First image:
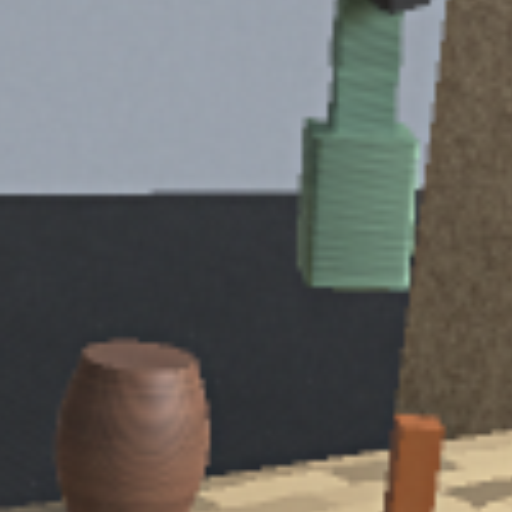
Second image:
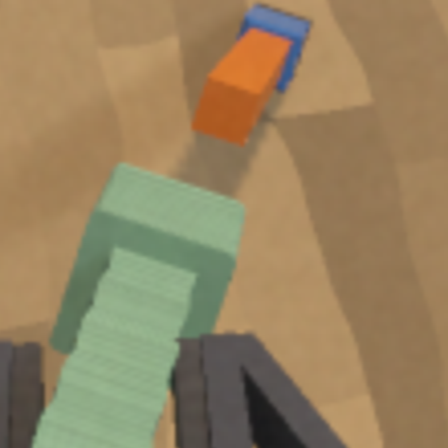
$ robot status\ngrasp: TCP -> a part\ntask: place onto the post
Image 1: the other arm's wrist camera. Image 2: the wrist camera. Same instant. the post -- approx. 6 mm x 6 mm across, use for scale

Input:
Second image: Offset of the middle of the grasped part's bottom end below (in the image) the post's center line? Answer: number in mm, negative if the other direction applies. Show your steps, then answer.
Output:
Leading end at (161, 246), post at (225, 111)
Gap along the axis ≈ 19.8 mm
Pushed straight on, it lands at (182, 211)
Its miss has a component of 100.4 px toward the bottom of the picture
Scale that way ≈ 9.16 px/mm
Offset = 100.4 / 9.16 = 11.0 mm
Answer: 11.0
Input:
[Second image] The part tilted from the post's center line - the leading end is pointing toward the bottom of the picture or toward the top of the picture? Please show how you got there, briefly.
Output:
Leading end at (161, 246)
50 mm back along its center line: (102, 418)
If it were straight, that would be at (81, 374)
The difference has a component of 43.8 px toward the bottom of the picture
At about 13.27 px/mm, that's 43.8 / 13.27 = 3.3 mm
Its rear end leans asin(3.3 / 50) = 4° that way, so its leading end points toward the top of the picture
Answer: Up
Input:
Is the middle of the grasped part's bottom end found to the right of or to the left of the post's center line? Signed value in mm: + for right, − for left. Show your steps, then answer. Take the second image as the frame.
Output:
Leading end at (161, 246), post at (225, 111)
Gap along the axis ≈ 19.8 mm
Pushed straight on, it lands at (182, 211)
Its miss has a component of 42.3 px left
Scale that way ≈ 9.2 px/mm
Offset = 42.3 / 9.2 = 4.6 mm
Answer: -4.6
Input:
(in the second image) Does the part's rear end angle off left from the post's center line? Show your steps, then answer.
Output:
Leading end at (161, 246)
50 mm back along its center line: (102, 418)
If it were straight, that would be at (81, 374)
The difference has a component of 20.9 px right
At about 13.33 px/mm, that's 20.9 / 13.33 = 1.6 mm
Its rear end leans asin(1.6 / 50) = 2° that way, so its leading end points left
Answer: No
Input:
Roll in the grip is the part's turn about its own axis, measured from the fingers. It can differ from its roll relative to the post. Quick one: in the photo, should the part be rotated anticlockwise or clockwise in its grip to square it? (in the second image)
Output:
It should be rotated anticlockwise in its grip.
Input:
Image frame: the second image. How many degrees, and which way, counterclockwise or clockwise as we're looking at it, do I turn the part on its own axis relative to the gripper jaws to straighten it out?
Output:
19 degrees counterclockwise
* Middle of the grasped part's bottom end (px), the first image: (350, 275)
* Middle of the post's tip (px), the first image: (419, 422)
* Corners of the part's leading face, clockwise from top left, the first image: (294, 260), (392, 263), (409, 290), (306, 287)
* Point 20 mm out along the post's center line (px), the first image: (437, 282)
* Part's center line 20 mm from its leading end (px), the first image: (360, 128)
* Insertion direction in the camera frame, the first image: [-0.12, 0.96, 0.26]
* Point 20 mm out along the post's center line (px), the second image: (207, 137)
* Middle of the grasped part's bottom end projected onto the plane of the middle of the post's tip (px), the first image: (334, 414)
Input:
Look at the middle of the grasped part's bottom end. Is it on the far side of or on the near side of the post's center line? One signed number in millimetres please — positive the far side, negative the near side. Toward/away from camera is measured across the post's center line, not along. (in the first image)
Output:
-1.3
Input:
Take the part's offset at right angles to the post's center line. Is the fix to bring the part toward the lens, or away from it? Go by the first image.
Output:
Away from the lens, 1.3 mm.
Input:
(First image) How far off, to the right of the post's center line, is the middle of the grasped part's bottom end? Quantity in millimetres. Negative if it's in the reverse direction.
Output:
-11.8
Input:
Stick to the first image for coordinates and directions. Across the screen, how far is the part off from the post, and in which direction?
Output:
11.8 mm to the left
